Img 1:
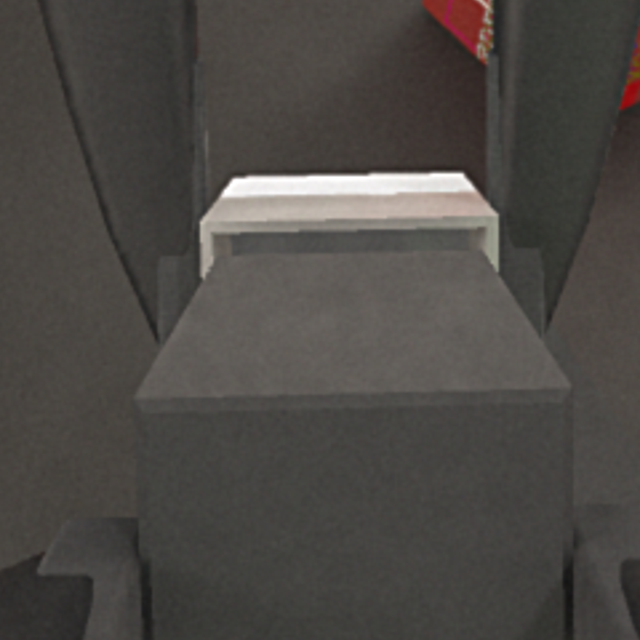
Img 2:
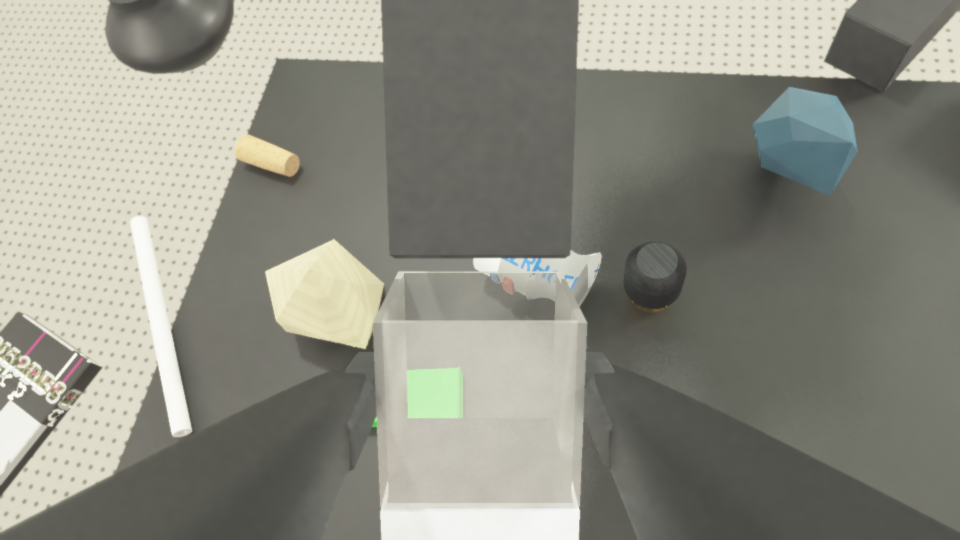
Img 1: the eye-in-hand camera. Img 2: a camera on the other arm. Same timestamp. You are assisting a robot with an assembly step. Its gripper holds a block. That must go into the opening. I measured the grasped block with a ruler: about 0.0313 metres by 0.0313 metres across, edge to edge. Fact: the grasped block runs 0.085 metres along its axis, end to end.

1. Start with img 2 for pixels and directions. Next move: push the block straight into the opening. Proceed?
Yes. It's lined up and straight, so slide it straight in.
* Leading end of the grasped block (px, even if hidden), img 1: (353, 381)
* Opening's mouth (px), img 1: (352, 365)
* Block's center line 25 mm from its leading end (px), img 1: (354, 427)
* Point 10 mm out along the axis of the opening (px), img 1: (353, 380)
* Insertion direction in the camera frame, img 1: [-0.03, -0.14, 0.99]
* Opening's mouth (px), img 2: (480, 293)
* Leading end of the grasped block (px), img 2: (480, 241)
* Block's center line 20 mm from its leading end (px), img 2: (480, 138)
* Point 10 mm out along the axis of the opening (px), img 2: (480, 244)
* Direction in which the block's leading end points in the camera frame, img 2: [0.00, 0.97, 0.24]
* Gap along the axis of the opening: 10.5 mm
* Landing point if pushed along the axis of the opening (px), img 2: (480, 293)
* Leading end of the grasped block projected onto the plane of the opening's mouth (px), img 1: (352, 365)

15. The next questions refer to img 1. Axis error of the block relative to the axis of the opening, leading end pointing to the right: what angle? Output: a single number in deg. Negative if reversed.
0
